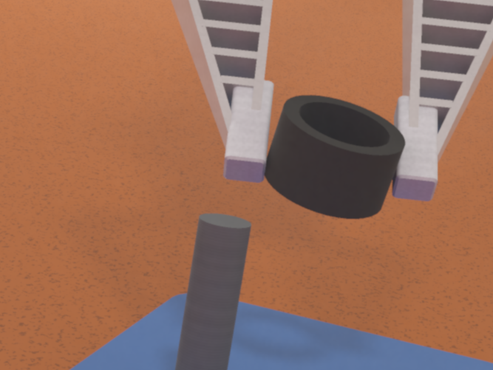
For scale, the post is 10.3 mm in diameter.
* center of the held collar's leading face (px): (322, 187)
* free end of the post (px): (225, 220)
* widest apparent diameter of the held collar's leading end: 125 px
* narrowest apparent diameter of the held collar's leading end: 51 px
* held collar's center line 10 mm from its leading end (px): (337, 144)
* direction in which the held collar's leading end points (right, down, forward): [-0.27, 0.86, 0.42]
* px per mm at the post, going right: 5.1
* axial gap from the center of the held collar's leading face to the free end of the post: 6 mm
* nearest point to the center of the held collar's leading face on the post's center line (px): (230, 190)
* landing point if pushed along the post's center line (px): (317, 215)

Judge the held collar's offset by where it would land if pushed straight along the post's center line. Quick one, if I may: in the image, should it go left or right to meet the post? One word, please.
left

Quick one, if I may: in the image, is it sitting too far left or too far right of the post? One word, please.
right

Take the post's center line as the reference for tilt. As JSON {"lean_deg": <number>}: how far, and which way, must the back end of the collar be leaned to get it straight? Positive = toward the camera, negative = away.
{"lean_deg": -13.3}

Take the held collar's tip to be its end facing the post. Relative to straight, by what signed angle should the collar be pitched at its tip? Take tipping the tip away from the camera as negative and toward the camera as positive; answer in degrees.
+13.3°

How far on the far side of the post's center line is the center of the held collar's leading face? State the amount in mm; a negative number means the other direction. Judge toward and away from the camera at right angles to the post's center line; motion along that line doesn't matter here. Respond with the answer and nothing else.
18

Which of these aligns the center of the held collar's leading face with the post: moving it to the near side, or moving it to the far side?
near side

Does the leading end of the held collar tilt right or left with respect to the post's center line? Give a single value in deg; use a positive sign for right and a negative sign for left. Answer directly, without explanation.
-7.9
